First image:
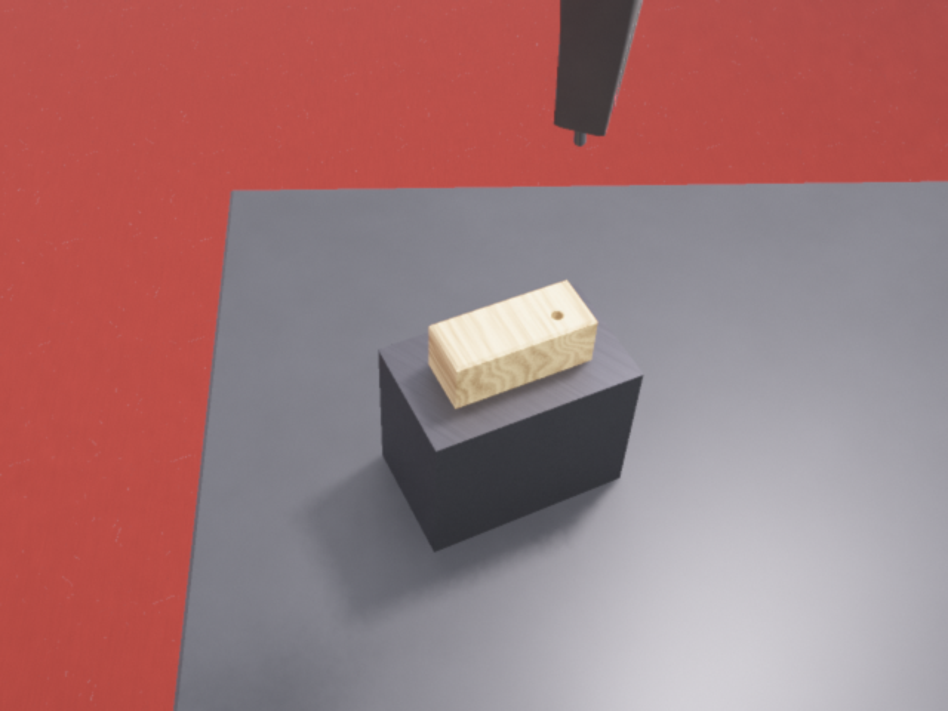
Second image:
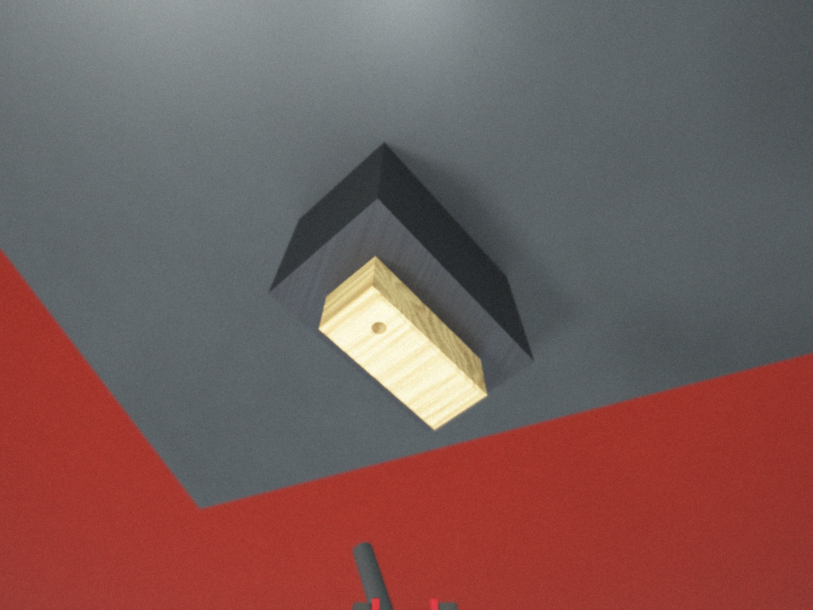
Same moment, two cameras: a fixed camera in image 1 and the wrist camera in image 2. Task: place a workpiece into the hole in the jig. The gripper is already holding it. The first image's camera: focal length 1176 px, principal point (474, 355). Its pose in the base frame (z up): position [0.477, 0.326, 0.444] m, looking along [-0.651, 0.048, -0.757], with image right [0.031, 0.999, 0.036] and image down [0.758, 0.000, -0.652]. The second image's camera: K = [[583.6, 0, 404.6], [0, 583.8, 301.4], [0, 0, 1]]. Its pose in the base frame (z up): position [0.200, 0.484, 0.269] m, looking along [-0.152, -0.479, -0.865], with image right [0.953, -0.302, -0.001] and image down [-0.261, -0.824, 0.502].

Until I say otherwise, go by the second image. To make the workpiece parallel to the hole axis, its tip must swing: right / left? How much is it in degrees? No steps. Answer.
Right, 19°

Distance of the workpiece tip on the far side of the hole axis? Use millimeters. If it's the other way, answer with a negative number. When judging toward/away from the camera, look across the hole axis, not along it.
0

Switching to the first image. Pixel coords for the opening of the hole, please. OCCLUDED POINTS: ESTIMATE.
(557, 314)

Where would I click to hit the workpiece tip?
(579, 141)

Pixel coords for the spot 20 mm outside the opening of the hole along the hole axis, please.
(561, 279)

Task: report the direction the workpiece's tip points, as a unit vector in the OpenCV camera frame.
[0.06, 0.38, 0.92]

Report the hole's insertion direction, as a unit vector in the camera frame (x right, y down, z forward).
[-0.04, 0.65, 0.76]

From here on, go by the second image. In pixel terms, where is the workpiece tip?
(362, 549)

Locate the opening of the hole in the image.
(379, 328)

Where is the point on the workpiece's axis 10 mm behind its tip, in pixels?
(375, 590)

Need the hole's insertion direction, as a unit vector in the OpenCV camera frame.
[0.00, -0.50, 0.86]

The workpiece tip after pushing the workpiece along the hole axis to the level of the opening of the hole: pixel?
(378, 329)

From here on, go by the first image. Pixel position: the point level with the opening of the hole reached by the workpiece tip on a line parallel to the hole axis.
(556, 314)
